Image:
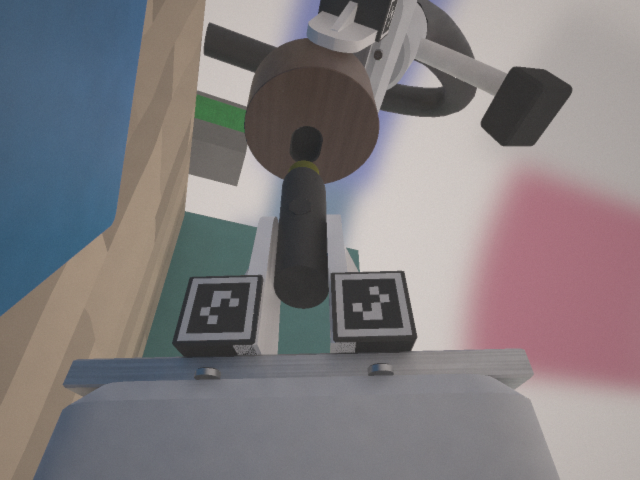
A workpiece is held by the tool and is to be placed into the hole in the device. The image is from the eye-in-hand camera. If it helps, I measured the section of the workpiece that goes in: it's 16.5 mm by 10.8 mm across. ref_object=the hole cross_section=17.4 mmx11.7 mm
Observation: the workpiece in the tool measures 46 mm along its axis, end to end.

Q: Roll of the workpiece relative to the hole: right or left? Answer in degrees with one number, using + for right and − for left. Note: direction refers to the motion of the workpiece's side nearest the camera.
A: -12
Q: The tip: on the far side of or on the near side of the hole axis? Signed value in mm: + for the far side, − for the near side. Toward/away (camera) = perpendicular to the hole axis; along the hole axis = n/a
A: -4.6
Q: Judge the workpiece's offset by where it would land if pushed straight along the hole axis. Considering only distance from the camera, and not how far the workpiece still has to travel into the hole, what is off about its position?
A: It is too close to the camera
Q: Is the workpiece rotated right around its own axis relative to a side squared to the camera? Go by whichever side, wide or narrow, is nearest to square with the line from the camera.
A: no
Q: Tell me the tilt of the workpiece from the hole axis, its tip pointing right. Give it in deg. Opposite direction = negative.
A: 1
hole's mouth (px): [305, 145]
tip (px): [304, 178]
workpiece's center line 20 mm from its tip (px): [303, 219]
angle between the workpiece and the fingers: 0°
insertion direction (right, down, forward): [-0.03, -0.78, 0.63]
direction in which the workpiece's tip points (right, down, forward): [-0.01, -0.77, 0.63]
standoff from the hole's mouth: 25.6 mm
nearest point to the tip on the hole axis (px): [306, 187]
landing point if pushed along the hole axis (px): [304, 136]
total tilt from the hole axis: 1°
